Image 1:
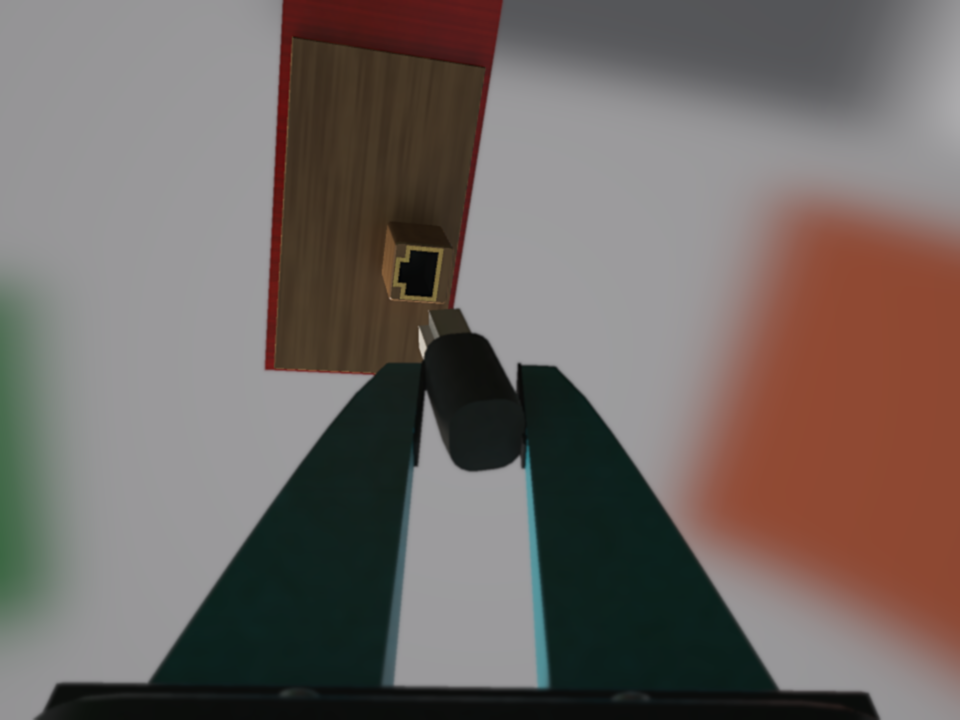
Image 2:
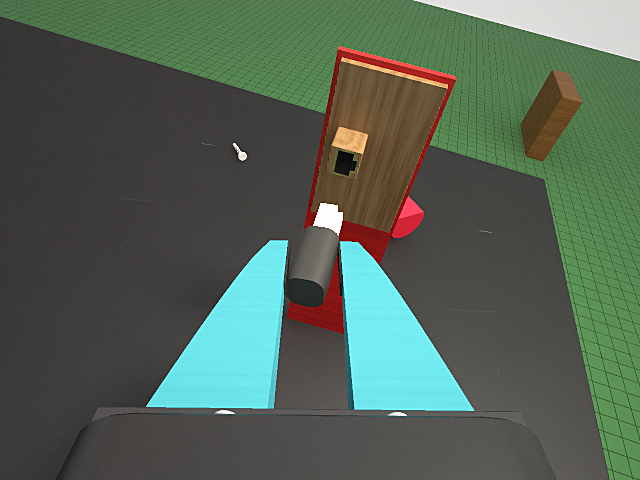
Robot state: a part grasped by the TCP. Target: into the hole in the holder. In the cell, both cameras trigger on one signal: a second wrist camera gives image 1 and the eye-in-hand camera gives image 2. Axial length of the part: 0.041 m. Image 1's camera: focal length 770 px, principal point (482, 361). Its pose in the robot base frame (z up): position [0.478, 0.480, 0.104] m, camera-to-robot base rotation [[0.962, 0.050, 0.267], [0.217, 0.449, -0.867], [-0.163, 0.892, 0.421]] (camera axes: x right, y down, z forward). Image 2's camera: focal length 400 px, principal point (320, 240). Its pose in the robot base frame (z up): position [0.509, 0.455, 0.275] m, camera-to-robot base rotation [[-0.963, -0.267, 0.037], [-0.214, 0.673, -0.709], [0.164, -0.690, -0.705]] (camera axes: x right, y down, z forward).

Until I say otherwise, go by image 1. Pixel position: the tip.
(444, 333)

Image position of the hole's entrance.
(421, 274)

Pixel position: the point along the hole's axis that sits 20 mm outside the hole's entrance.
(434, 304)

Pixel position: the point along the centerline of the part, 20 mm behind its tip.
(462, 378)

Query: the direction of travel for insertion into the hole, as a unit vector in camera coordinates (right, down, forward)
[-0.22, -0.45, 0.87]

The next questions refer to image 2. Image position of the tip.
(329, 215)

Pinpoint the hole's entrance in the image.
(343, 163)

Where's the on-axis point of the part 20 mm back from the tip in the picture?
(318, 249)

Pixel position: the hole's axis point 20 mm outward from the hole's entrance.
(335, 188)

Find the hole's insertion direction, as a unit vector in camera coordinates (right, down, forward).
[0.21, -0.67, 0.71]

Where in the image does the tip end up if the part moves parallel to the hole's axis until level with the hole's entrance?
(344, 164)

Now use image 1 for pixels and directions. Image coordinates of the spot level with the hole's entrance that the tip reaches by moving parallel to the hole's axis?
(418, 272)

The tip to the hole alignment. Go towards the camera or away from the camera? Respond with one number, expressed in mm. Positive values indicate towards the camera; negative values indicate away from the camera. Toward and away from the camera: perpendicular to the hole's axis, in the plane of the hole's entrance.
-0.8

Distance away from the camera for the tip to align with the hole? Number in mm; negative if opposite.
0.8

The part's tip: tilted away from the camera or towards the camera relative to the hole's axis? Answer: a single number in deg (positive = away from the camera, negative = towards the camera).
0

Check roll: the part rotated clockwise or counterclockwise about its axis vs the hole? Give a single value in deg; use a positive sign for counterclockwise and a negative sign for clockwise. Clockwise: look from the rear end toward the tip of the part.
9

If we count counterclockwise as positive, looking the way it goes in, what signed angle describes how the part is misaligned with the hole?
9°
